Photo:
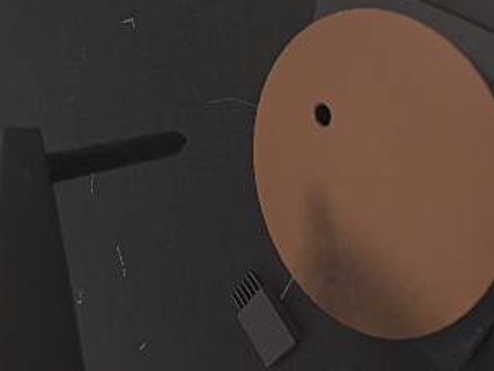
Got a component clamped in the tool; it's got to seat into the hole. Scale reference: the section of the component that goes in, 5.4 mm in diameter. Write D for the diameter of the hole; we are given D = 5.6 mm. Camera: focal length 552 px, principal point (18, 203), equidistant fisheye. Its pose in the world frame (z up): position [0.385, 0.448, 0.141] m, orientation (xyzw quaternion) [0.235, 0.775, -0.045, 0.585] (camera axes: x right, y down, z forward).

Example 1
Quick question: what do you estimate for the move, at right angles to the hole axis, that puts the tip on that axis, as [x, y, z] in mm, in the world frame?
[0.9, -0.1, 0.0]
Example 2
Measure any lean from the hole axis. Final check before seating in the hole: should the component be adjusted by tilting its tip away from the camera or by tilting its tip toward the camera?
It should be adjusted by tilting its tip 6° toward the camera.
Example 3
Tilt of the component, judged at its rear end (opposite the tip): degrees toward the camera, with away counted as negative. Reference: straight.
6°
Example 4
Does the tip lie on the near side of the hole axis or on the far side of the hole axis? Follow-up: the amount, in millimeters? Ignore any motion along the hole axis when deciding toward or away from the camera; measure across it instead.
near side, 0.9 mm
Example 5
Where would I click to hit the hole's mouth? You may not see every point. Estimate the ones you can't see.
(321, 115)
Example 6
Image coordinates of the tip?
(183, 140)
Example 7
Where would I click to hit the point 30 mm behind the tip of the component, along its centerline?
(55, 166)
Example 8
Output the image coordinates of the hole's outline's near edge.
(329, 114)
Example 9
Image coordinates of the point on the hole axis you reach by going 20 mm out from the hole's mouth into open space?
(268, 125)
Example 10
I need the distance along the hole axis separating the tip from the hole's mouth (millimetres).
45.4 mm
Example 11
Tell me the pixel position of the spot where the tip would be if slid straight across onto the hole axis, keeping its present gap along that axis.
(181, 142)
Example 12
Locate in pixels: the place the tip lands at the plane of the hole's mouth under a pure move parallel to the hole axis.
(323, 114)
